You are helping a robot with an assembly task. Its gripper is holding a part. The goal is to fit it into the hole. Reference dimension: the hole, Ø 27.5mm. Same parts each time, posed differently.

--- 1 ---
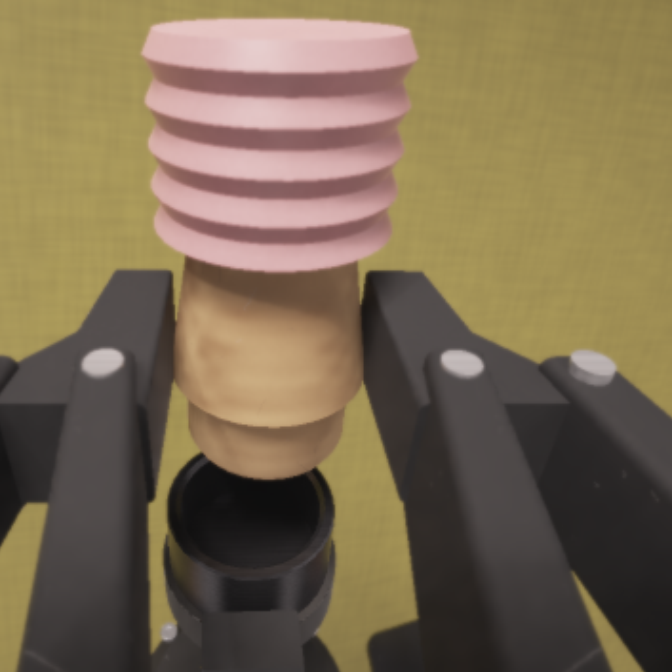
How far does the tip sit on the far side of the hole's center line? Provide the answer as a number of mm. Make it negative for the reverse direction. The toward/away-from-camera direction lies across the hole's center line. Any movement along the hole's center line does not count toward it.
-1
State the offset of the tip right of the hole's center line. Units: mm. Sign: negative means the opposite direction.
2
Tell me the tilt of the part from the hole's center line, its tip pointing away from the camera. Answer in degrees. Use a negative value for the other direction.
-1
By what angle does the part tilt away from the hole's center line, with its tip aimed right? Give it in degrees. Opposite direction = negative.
0
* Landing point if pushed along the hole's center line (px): (261,502)
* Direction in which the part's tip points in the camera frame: [-0.01, 0.88, 0.48]

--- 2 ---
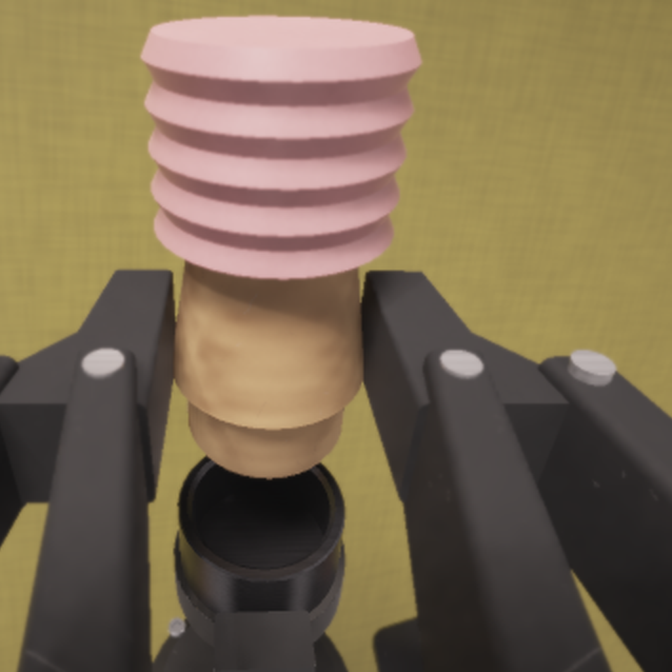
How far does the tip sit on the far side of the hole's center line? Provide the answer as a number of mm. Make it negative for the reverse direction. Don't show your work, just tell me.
0
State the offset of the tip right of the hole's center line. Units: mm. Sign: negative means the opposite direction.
0
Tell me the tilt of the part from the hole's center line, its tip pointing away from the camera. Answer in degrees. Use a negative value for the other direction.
0
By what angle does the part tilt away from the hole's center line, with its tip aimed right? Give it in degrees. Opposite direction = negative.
0
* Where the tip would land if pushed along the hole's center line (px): (261,500)
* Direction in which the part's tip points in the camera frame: [-0.01, 0.86, 0.51]
